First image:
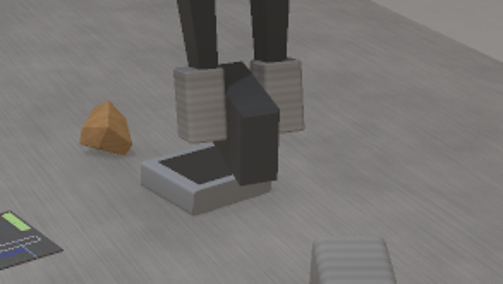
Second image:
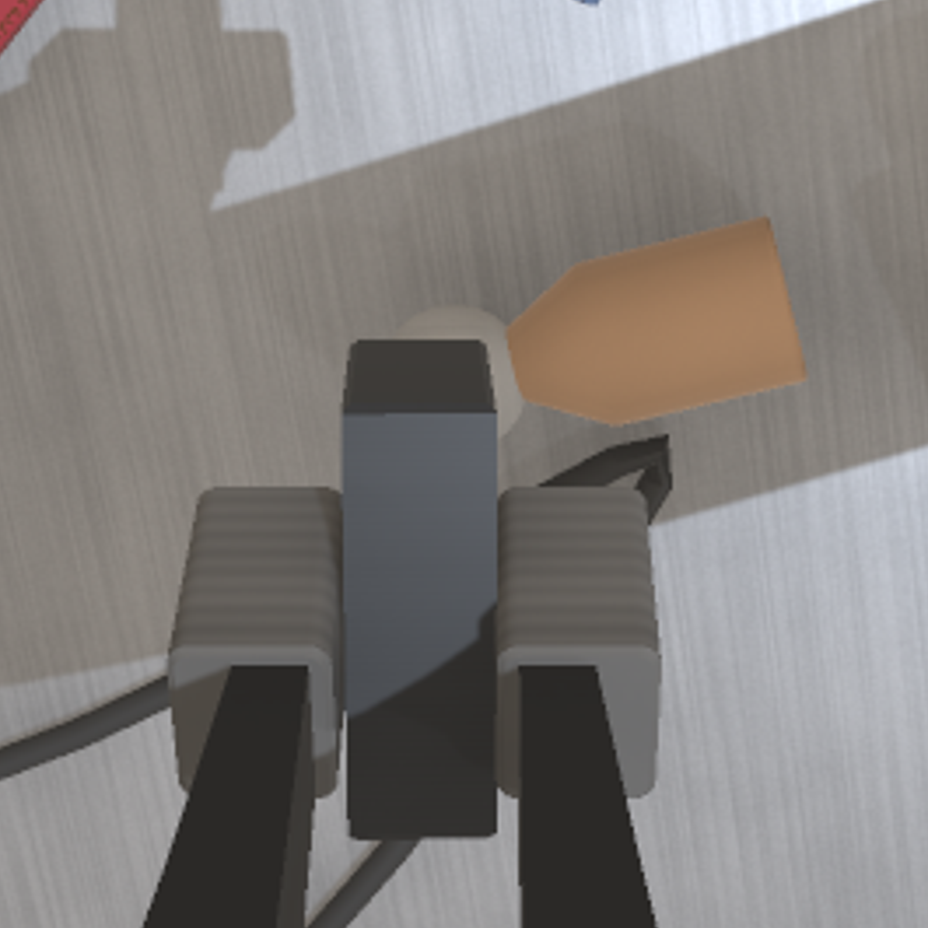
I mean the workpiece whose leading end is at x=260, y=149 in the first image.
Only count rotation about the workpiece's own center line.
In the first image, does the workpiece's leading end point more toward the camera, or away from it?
Toward

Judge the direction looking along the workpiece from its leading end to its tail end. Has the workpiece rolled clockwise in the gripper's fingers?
No
